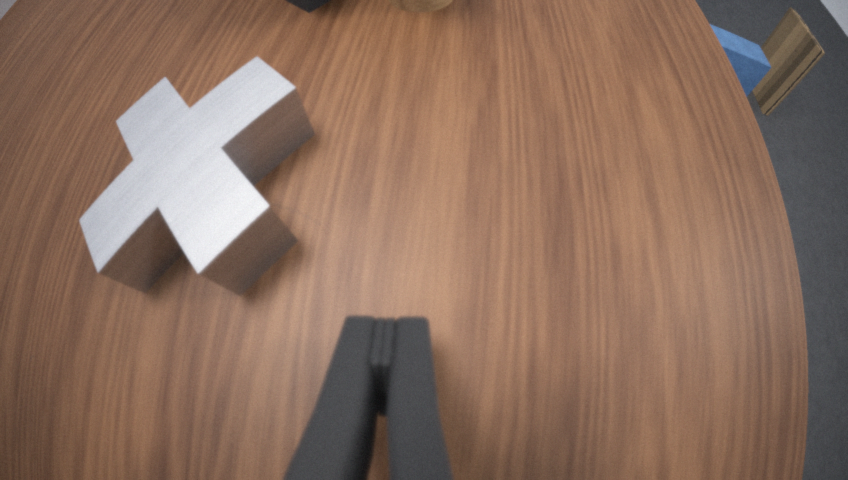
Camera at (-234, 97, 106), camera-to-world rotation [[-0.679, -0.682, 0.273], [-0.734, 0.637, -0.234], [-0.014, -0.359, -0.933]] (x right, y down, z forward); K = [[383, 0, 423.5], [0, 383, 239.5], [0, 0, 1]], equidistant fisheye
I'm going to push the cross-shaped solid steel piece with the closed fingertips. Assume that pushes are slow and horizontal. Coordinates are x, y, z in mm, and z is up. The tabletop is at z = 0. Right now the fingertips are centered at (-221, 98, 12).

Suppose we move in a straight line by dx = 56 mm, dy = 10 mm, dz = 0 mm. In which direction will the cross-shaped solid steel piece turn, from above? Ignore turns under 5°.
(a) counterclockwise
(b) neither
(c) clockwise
b
